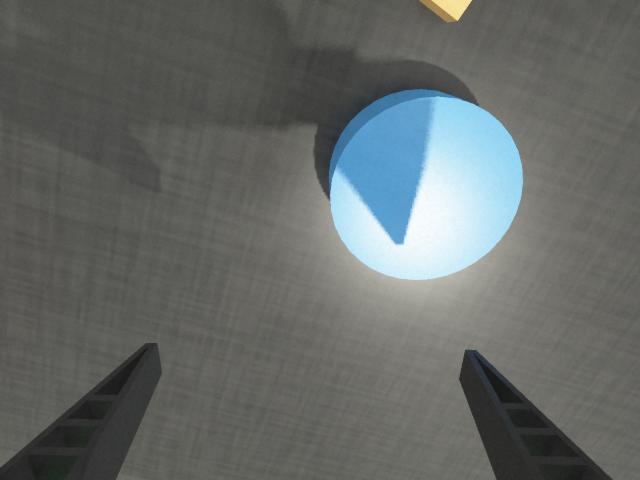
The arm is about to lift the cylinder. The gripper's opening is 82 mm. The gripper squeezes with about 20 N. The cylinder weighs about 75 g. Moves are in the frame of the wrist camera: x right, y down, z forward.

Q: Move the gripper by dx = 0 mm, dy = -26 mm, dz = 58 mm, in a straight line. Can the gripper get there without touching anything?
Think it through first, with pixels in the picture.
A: Path of the gripper's tip: [311, 361] to [314, 255]
Height above the table: 73 mm to 9 mm
After 49 mm, a finger hits the cylinder at [422, 279].
Answer: No.

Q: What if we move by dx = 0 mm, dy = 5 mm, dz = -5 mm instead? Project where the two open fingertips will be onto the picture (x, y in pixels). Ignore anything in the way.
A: [153, 382] and [467, 388]

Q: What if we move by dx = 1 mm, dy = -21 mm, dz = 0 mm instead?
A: [162, 281] and [464, 288]
